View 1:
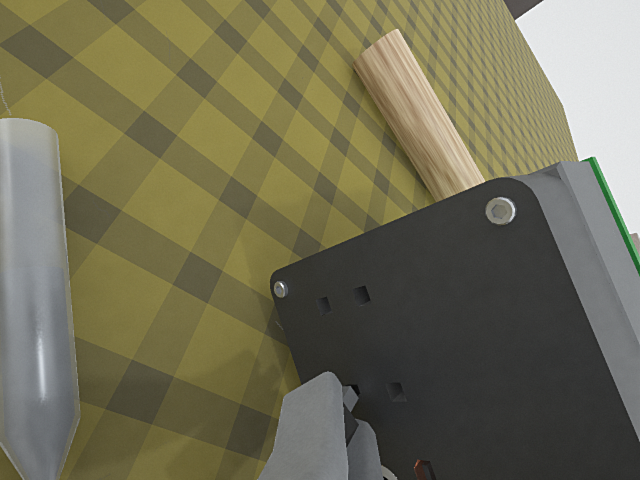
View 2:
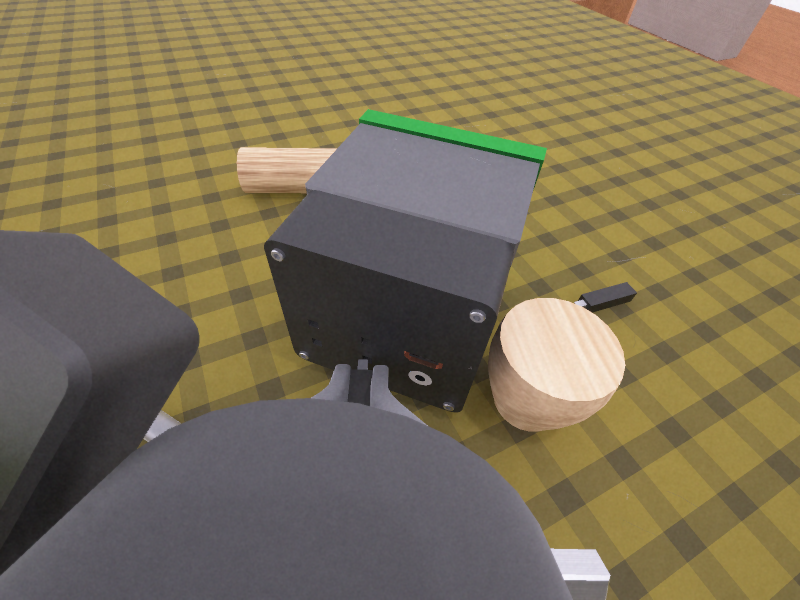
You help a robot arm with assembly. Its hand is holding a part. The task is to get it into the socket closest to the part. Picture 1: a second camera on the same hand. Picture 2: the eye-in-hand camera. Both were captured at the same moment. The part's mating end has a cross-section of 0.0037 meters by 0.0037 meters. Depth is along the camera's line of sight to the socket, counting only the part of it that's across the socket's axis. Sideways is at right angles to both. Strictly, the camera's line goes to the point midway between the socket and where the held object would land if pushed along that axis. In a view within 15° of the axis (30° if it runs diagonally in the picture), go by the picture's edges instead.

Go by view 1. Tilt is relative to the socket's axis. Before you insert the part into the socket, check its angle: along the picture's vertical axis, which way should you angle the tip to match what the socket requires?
Down
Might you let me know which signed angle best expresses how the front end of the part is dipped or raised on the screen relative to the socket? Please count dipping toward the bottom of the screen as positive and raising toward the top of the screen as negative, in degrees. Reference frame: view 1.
-18°
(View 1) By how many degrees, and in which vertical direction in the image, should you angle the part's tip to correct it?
18° down
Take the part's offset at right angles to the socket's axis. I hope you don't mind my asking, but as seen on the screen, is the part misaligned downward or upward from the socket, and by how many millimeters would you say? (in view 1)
Upward, 0.8 mm
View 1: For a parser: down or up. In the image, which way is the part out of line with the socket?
up
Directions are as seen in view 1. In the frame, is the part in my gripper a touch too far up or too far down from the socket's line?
up
